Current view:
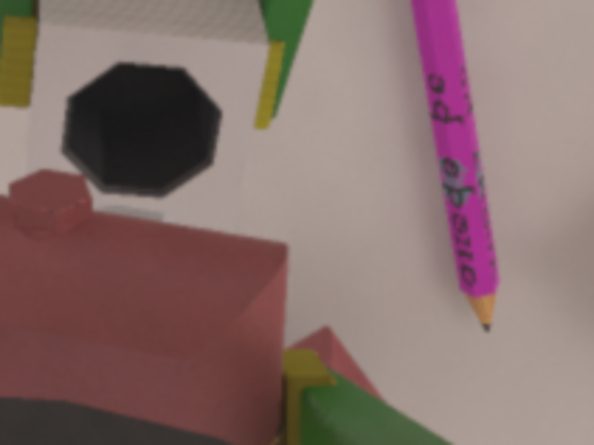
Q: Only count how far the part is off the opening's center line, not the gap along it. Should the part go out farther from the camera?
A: No
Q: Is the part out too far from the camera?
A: Yes
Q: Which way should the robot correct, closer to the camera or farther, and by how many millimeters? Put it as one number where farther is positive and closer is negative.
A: -4.1 mm
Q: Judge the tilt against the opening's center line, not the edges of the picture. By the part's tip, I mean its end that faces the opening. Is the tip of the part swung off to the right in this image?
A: Yes.
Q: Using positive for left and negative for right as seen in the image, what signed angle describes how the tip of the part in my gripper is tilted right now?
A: -20°
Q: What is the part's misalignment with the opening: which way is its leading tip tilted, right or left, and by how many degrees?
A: Right, 20 degrees
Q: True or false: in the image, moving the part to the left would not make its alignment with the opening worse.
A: False
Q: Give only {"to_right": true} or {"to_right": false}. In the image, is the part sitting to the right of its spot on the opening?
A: {"to_right": false}
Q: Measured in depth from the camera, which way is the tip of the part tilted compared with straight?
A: Away from the camera
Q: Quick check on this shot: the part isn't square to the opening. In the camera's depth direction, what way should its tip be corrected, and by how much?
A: Toward the camera, 5°
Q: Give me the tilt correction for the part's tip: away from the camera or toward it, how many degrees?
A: Toward the camera, 5°
